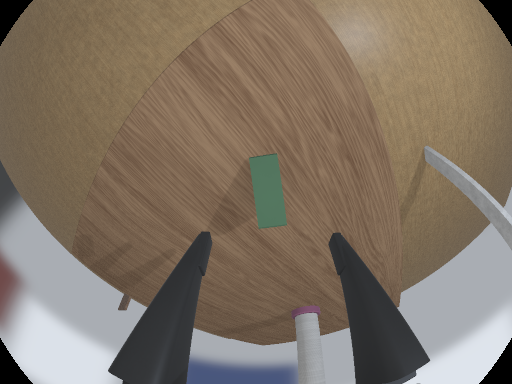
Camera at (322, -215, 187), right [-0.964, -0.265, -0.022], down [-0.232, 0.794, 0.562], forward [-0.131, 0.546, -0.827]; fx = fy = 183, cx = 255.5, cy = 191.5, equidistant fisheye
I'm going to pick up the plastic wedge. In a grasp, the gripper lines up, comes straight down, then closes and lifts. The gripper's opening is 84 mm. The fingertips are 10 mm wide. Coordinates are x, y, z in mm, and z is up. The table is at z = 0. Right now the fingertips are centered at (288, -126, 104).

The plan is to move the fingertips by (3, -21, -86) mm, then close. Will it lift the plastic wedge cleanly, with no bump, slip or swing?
No.

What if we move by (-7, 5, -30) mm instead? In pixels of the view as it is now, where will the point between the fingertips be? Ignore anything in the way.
(276, 217)

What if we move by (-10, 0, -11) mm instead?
(284, 231)

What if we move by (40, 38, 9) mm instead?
(207, 267)

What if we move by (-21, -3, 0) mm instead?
(302, 241)
